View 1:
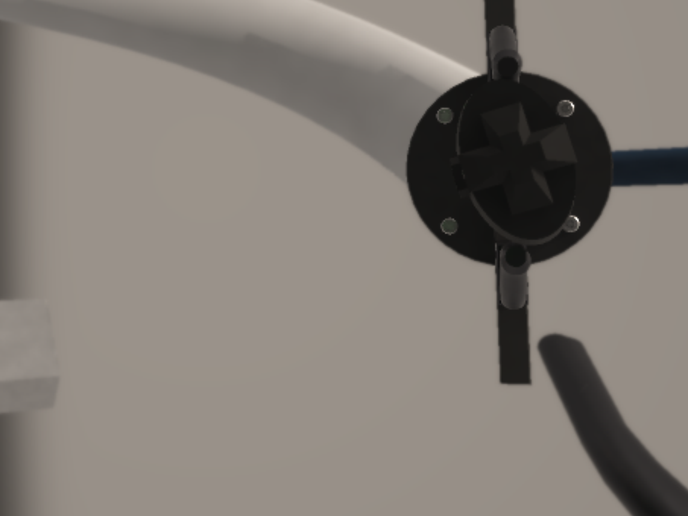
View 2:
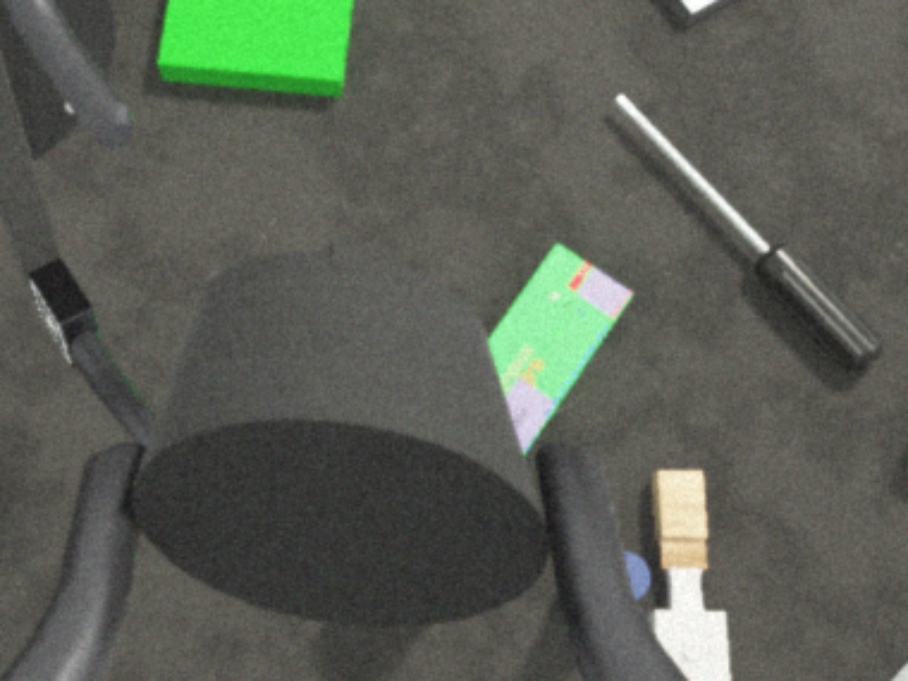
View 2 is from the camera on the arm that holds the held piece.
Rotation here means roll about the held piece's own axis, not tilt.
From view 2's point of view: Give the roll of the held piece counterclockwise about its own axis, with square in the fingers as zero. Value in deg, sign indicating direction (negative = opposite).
-15

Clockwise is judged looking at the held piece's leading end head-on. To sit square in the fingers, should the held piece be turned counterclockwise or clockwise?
Clockwise
